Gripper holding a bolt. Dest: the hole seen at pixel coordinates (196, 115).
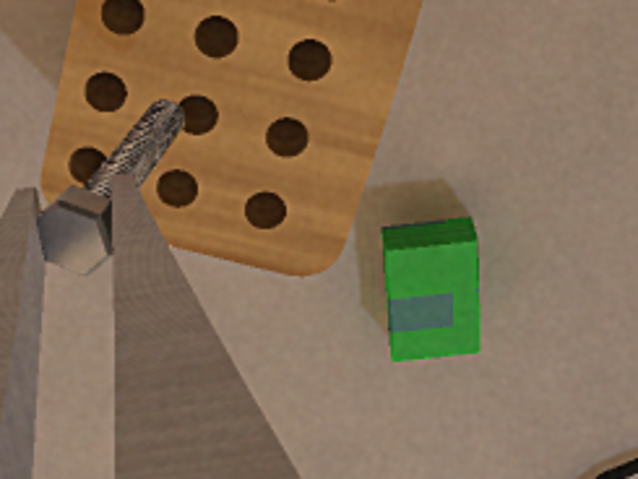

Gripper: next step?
Tilt the bolt's tail end 11.1° right and 4.2° towards the camera, pivoting on its tip. Move the bolt 5.8 mm right and 3.7 mm away from the camera. Then guide it straight in.
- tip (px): (166, 116)
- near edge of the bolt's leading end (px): (170, 99)
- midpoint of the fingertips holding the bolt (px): (78, 207)
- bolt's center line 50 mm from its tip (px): (72, 238)
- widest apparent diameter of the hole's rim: 44 px
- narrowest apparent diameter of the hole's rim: 40 px
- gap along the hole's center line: 12.9 mm
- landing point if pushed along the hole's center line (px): (173, 92)
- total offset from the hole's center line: 6.9 mm
